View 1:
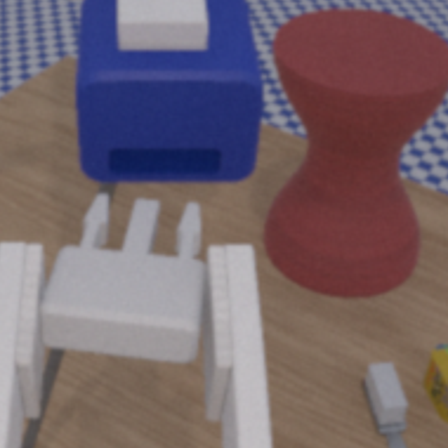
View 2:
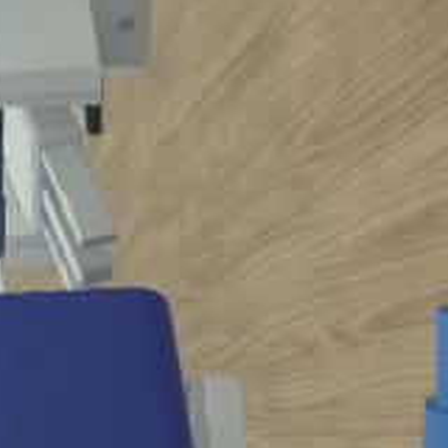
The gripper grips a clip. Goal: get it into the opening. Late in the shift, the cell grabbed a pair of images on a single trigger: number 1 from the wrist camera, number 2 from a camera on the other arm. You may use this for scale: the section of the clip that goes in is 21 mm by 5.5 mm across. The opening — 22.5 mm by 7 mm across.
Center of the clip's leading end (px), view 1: x=147, y=211
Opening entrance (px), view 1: x=164, y=161
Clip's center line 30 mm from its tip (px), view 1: x=123, y=308
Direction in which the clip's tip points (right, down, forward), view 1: [0.24, -0.58, 0.78]
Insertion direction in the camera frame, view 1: [0.08, -0.76, 0.64]
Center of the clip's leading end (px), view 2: x=97, y=276
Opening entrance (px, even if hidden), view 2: x=114, y=366
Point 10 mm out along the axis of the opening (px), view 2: x=108, y=317
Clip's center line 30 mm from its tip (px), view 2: x=39, y=144
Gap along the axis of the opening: 15.2 mm
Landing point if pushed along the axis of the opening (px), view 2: x=106, y=349
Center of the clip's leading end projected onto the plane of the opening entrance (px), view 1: x=146, y=156
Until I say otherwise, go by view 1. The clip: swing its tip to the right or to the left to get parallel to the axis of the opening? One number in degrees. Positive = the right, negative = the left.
-8
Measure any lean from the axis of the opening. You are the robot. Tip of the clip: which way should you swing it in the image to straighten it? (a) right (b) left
b
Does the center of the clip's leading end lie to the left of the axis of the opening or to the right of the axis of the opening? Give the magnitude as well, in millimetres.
Left, 3.6 mm
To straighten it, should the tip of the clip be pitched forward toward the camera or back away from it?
The tip should be pitched forward toward the camera.
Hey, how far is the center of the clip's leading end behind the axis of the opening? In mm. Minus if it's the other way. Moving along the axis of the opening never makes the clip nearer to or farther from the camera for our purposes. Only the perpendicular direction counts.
-1.4
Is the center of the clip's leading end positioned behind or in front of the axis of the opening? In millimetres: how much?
In front, 1.4 mm
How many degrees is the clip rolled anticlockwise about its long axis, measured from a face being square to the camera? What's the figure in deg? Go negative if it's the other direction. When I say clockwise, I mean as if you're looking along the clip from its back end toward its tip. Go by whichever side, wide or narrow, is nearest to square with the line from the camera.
10
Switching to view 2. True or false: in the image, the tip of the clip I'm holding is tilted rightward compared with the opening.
True
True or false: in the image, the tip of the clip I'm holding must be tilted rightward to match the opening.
False
